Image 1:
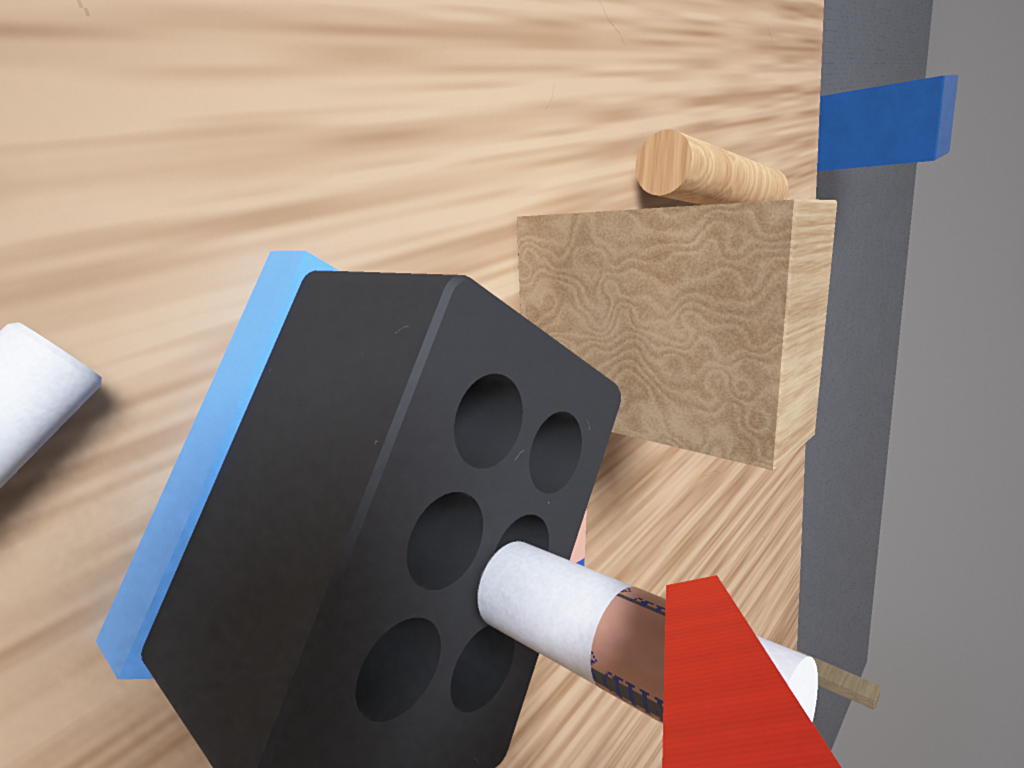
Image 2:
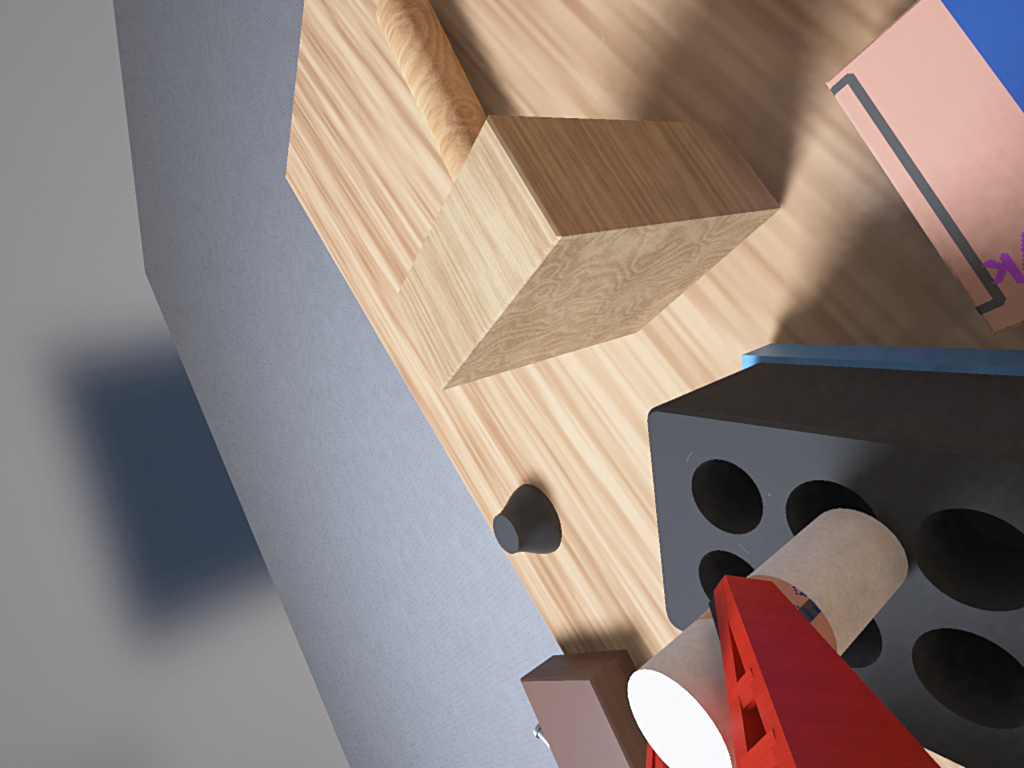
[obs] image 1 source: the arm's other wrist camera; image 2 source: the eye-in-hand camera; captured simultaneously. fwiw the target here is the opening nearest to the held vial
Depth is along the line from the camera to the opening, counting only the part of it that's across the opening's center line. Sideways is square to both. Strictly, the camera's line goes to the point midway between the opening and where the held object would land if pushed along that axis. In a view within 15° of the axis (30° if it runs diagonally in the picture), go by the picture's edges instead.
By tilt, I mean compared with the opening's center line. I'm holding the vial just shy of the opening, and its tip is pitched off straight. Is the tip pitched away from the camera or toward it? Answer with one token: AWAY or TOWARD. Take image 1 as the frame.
AWAY
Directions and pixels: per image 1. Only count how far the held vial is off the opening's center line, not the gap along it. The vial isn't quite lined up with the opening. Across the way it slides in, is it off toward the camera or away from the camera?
toward
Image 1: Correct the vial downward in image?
No
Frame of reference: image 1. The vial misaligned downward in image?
Yes
